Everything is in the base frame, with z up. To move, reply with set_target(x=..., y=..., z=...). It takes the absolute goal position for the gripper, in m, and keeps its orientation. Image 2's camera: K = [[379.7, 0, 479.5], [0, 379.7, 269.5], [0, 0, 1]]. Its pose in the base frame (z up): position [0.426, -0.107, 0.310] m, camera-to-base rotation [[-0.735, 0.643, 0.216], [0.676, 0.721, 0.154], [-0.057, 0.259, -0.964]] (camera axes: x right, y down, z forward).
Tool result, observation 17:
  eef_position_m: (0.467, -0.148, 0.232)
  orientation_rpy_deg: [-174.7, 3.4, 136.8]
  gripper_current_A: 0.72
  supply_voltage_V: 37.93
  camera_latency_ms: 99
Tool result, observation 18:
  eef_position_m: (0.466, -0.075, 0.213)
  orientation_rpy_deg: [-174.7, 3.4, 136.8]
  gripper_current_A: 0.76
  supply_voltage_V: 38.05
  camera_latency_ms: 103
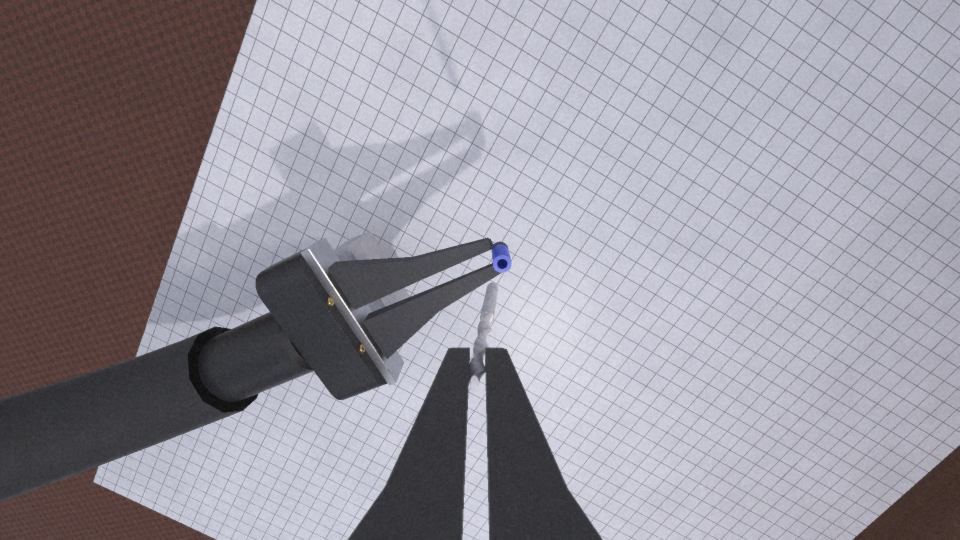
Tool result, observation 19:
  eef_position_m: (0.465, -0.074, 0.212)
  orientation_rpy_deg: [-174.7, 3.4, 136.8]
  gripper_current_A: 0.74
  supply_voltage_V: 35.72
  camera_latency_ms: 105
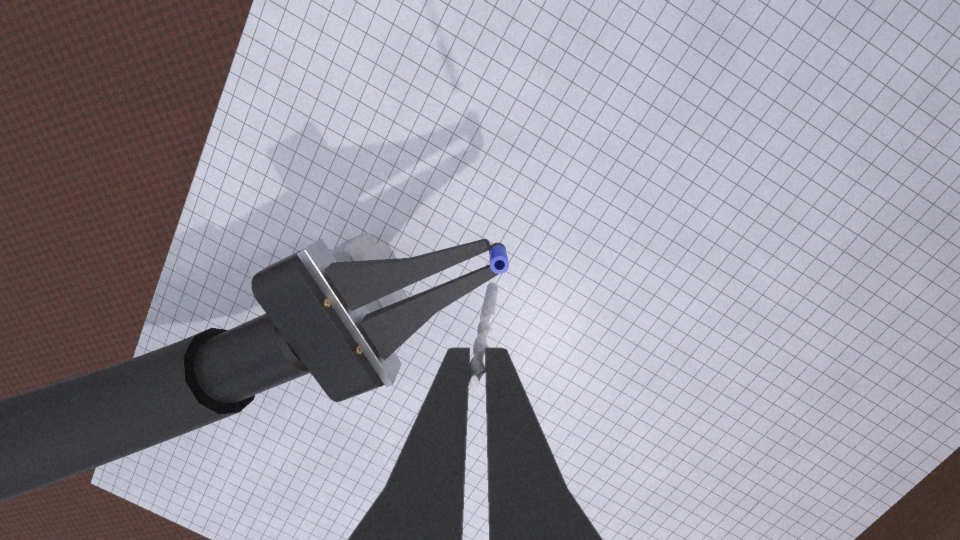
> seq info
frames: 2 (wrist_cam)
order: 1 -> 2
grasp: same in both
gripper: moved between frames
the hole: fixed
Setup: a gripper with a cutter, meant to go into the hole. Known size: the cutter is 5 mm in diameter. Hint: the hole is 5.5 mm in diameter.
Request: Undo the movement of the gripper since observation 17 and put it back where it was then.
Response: set_target(x=0.467, y=-0.148, z=0.232)
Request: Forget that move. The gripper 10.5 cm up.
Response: set_target(x=0.465, y=-0.074, z=0.317)
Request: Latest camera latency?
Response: 105 ms
